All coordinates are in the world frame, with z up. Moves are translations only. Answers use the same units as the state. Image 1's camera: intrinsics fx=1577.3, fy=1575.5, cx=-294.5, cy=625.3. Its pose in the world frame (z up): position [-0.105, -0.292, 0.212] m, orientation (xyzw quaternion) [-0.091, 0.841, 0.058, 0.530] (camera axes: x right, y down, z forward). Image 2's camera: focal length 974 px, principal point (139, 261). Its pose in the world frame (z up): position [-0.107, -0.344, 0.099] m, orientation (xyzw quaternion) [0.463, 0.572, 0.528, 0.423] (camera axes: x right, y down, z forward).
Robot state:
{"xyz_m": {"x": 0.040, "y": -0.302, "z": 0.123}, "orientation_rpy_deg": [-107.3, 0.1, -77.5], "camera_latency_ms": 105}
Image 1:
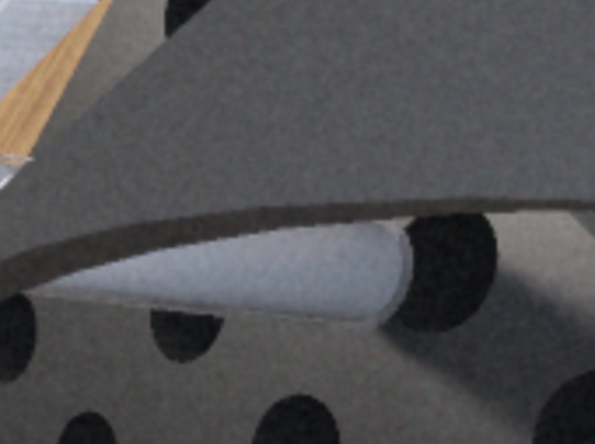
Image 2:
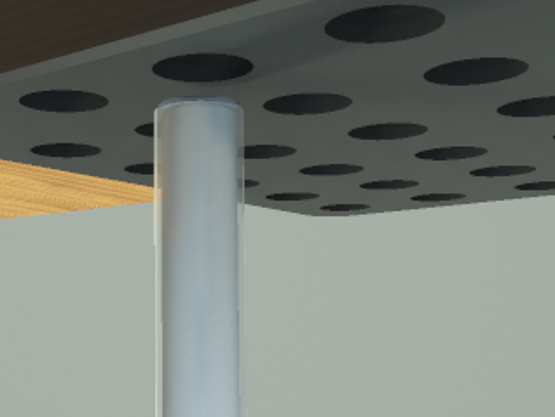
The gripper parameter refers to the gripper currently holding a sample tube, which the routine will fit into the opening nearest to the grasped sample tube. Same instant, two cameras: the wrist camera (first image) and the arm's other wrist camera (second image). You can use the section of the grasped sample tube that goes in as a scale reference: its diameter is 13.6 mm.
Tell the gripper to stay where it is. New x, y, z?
{"x": 0.040, "y": -0.302, "z": 0.123}
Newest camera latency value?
105 ms
